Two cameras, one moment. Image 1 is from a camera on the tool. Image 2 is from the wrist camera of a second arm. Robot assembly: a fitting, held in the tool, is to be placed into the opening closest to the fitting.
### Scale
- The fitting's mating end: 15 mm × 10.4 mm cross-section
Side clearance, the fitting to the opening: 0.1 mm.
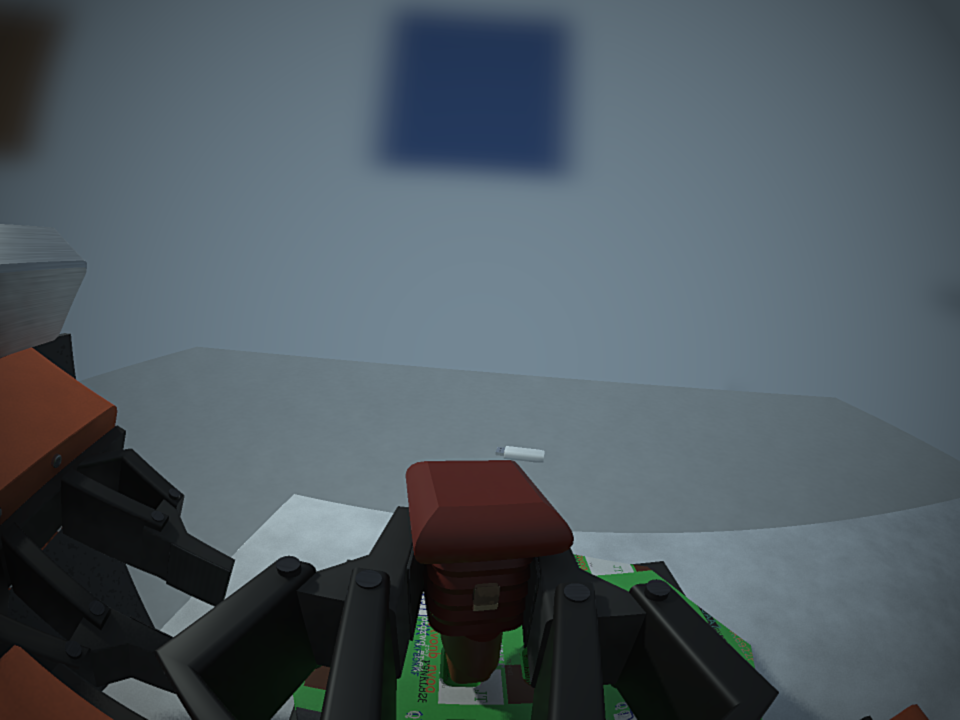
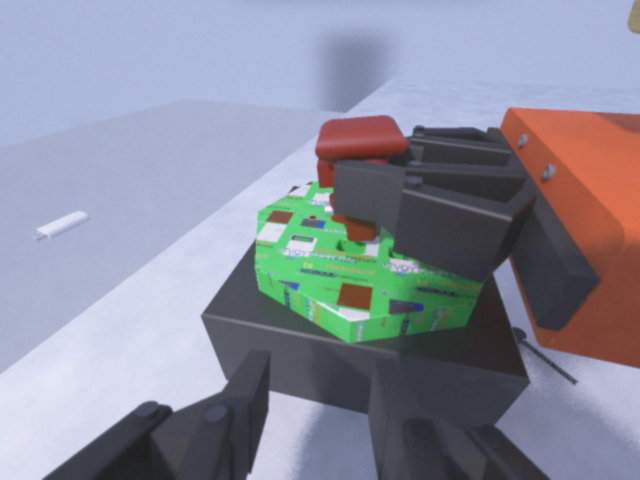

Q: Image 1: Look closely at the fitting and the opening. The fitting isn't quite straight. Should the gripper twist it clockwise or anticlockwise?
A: clockwise
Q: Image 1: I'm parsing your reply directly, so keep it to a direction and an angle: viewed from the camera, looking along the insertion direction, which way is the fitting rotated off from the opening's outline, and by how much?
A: counterclockwise 10°
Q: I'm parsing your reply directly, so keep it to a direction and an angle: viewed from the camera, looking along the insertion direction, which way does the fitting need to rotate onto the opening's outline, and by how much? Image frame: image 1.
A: clockwise 10°
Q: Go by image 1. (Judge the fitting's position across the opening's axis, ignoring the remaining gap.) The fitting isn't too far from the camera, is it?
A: No, it isn't.
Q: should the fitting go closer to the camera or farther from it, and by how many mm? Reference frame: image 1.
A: farther from the camera, 4.3 mm
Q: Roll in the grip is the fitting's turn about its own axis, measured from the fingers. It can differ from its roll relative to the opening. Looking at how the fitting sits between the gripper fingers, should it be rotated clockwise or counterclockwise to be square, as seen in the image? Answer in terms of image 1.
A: Clockwise
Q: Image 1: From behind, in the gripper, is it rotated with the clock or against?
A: against
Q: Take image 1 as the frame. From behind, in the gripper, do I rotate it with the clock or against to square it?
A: with
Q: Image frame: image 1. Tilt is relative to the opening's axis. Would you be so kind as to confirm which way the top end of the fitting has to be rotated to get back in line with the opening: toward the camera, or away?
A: Toward
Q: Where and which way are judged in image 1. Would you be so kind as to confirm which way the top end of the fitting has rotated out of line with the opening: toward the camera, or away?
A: Away
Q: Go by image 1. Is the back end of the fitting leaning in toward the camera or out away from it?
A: away
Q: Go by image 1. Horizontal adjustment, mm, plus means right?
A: -1.4 mm
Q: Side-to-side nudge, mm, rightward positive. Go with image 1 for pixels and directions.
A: -1.4 mm
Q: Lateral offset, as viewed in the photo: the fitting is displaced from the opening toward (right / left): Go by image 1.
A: Right
